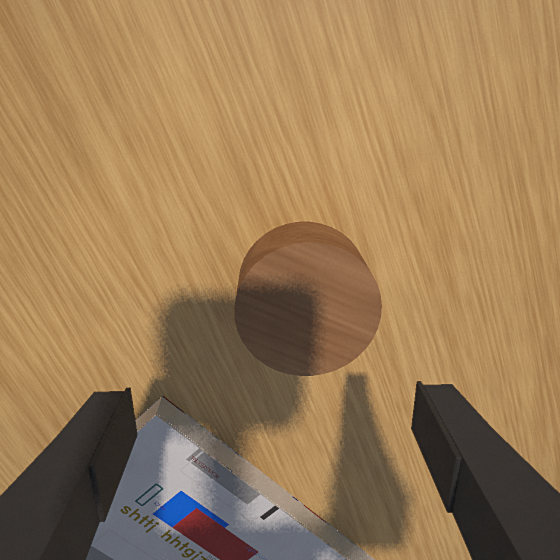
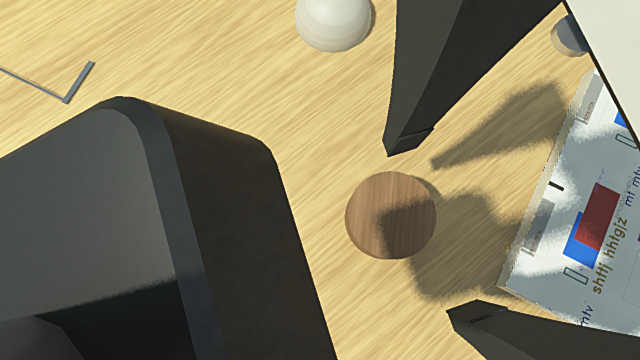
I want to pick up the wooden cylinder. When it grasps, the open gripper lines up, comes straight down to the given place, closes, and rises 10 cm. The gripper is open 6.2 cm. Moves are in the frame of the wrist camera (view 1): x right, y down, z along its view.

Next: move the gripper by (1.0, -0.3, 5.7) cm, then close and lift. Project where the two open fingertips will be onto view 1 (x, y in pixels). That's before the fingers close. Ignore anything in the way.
(214, 355) and (394, 351)

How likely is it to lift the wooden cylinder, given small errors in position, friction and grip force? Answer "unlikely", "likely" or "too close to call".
unlikely

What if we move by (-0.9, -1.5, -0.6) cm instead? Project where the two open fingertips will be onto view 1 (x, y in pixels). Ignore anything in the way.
(84, 346) and (379, 340)
